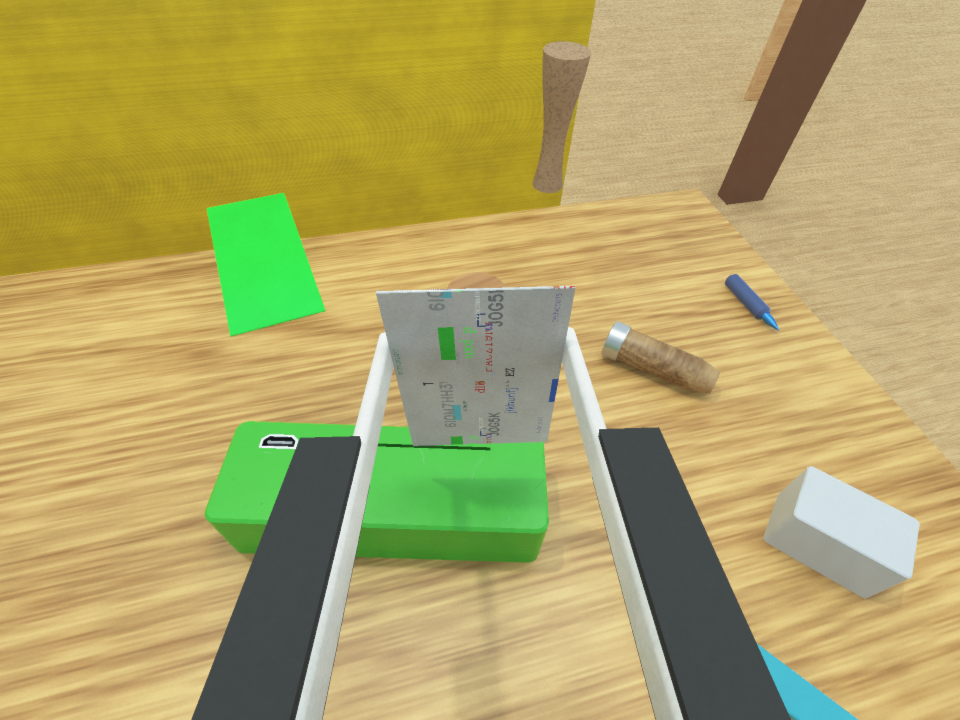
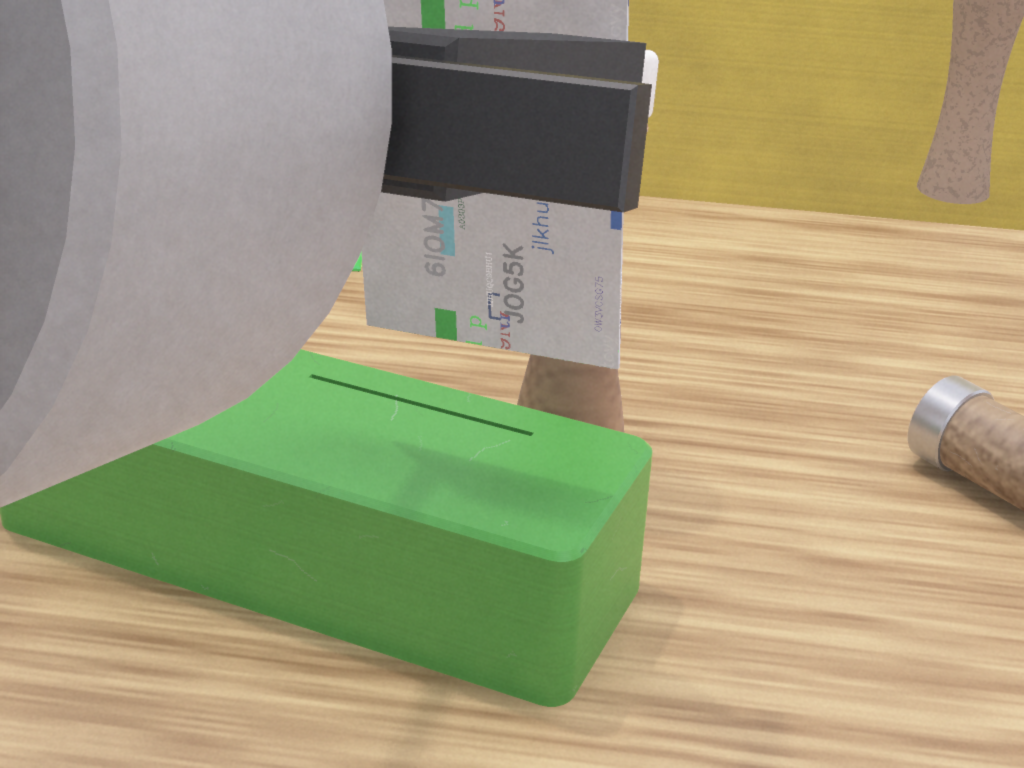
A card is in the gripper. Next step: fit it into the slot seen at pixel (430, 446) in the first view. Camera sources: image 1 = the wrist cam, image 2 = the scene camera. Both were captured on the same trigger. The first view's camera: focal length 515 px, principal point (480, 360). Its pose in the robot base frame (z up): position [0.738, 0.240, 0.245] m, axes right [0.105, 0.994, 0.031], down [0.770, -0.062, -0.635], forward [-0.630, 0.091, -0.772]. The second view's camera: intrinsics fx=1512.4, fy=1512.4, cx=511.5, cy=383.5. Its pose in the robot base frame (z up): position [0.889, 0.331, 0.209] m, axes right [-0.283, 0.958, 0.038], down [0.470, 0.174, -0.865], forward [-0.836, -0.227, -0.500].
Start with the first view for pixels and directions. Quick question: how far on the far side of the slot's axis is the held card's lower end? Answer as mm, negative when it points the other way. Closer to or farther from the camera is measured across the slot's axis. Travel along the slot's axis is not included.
-14

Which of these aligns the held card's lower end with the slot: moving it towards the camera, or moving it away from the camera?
Away

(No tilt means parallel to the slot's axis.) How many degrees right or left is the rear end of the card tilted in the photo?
3° left.

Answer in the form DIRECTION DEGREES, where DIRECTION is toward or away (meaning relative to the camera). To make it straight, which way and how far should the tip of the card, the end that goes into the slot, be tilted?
toward 2

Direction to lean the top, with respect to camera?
Away from the camera.

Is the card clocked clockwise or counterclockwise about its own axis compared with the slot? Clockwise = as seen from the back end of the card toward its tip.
Counterclockwise

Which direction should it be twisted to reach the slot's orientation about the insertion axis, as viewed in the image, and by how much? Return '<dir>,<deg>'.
clockwise,3
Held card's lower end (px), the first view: (480, 443)
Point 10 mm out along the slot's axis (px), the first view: (429, 435)
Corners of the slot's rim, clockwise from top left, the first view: (372, 443), (488, 447), (488, 450), (372, 446)
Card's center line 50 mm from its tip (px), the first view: (477, 368)
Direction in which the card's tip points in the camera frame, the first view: [0.01, 0.61, 0.79]
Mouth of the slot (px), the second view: (418, 404)
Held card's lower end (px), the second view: (489, 346)
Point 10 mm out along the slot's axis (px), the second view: (418, 364)
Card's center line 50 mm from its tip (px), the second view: (483, 107)
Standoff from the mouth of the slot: 26 mm
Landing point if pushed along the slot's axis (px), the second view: (485, 456)
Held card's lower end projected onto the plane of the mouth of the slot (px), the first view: (478, 473)
